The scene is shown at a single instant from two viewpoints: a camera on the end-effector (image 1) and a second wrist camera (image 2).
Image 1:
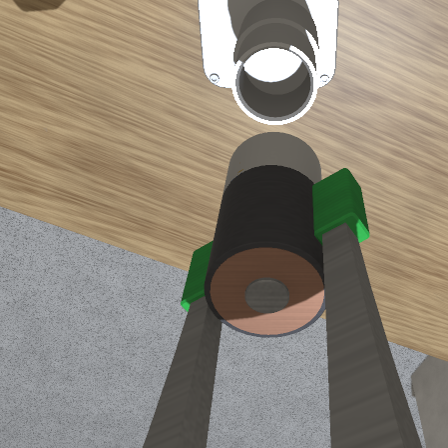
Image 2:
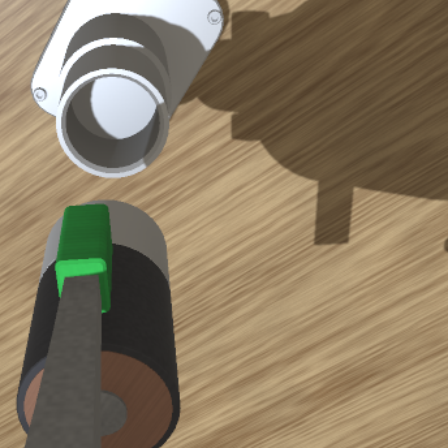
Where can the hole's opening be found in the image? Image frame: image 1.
(274, 85)
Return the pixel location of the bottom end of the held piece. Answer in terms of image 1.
(274, 173)
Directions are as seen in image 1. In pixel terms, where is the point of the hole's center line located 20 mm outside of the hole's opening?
(272, 105)
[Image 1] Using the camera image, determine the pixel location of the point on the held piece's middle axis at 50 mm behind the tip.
(267, 293)
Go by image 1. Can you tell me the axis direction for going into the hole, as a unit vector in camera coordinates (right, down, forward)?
[0.00, -0.54, 0.84]
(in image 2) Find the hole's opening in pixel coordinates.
(112, 125)
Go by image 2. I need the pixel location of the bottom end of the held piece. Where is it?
(106, 253)
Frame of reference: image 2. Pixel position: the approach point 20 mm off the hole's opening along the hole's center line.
(111, 151)
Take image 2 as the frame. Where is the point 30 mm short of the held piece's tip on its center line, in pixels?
(102, 336)
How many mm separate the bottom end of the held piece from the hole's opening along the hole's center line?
72.0 mm
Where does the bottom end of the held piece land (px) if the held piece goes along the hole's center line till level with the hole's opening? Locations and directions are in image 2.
(112, 134)
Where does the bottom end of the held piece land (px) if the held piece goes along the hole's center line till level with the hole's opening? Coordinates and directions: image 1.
(280, 81)
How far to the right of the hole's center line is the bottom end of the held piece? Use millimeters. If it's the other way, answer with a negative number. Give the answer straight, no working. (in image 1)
2.2
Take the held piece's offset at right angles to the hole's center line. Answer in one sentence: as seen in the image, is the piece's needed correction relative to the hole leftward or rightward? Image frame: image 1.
Its needed correction is leftward.
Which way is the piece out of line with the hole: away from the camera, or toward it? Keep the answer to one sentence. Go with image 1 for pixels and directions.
It is out of line toward the camera.
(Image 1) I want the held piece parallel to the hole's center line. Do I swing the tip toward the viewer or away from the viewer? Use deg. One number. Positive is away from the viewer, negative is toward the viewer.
0
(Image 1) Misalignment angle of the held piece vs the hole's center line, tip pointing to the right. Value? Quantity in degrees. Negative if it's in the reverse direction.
0
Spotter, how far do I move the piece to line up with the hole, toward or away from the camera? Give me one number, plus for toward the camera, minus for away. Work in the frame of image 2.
+2.7 mm
